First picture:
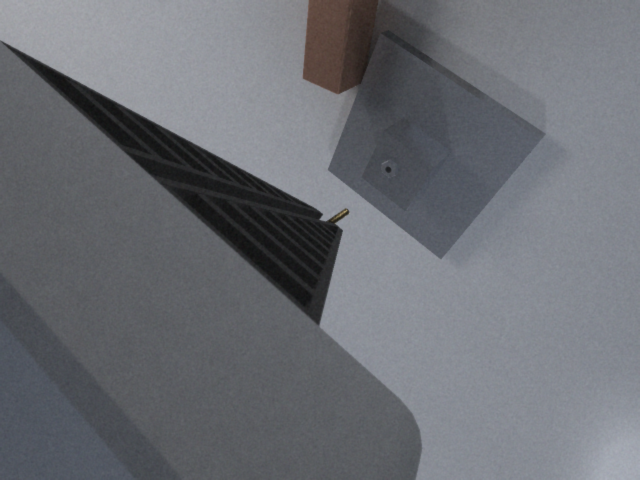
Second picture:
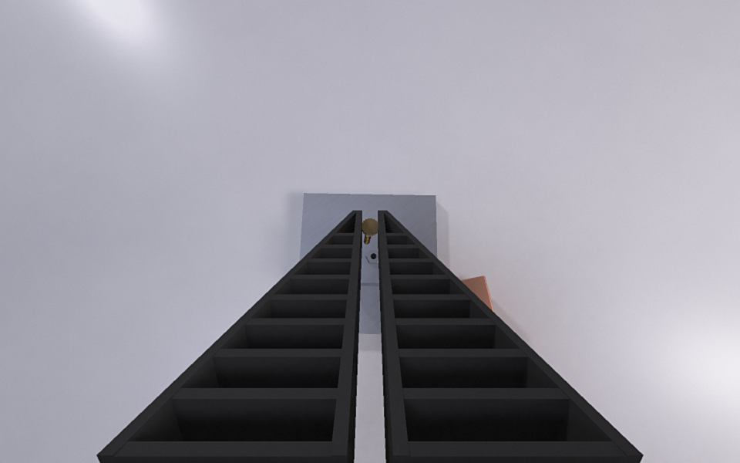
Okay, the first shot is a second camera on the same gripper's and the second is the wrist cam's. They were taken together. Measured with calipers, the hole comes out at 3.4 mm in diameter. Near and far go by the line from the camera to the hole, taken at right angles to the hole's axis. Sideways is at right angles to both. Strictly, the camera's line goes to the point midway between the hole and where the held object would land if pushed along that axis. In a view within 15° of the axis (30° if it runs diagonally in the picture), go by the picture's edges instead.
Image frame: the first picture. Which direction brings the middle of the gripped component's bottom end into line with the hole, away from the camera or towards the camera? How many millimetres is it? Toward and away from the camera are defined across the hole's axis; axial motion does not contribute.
away, 1 mm

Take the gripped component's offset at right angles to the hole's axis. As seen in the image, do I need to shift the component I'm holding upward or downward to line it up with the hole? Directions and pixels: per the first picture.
upward

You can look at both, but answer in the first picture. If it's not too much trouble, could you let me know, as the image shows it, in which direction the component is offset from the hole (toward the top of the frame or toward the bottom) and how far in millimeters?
Toward the bottom of the frame, 3 mm
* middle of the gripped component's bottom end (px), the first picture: (347, 211)
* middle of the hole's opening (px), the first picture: (388, 169)
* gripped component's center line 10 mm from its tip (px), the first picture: (330, 222)
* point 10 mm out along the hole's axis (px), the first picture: (377, 178)
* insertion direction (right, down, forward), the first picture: [0.61, -0.49, 0.62]
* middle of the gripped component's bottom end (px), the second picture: (366, 241)
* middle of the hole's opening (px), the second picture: (373, 256)
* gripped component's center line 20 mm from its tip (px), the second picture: (370, 228)
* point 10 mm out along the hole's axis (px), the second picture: (373, 253)
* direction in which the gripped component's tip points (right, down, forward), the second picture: [-0.08, 0.30, 0.95]
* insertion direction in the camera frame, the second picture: [0.00, 0.23, 0.97]
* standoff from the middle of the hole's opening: 38 mm
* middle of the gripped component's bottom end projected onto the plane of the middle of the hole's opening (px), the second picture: (367, 255)
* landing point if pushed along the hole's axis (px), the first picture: (393, 174)
